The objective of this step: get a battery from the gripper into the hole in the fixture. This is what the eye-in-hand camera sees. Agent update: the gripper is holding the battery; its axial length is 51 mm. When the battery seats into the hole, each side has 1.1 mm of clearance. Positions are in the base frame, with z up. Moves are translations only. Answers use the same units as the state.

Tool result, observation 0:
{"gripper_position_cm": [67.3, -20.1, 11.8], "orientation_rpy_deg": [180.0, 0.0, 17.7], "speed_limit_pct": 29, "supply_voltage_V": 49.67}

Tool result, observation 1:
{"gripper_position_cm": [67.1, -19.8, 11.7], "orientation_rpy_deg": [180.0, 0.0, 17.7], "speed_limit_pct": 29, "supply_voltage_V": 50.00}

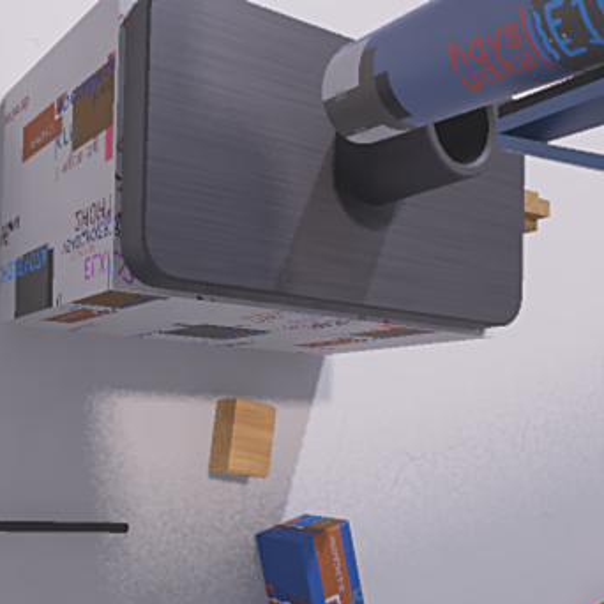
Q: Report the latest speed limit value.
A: 29%
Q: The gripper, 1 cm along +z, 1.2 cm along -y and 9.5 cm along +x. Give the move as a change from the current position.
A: [9.5, -1.2, 1.0]
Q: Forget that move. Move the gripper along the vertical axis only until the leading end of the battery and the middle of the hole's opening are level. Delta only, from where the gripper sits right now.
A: [0.0, 0.0, -1.2]
